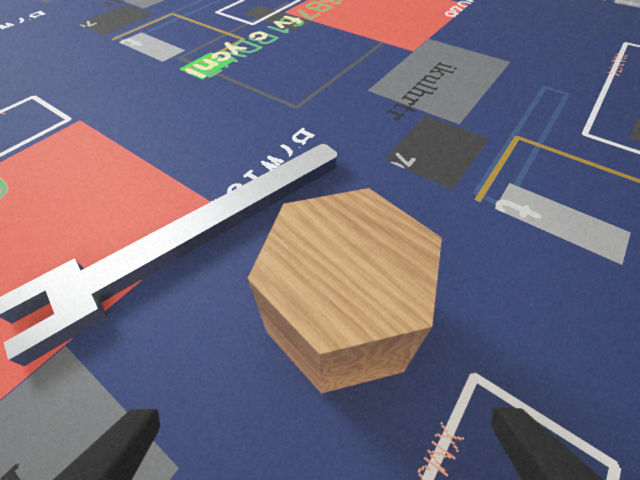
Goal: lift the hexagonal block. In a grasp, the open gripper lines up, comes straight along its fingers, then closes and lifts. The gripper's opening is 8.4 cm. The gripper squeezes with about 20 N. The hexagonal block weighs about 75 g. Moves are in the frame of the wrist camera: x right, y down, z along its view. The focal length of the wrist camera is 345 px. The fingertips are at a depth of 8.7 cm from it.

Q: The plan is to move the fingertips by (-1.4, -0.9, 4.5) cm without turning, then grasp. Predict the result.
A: A finger hits the hexagonal block on the way in.

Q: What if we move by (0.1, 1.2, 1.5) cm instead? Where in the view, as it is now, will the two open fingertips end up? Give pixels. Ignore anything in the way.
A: (186, 431) and (469, 430)
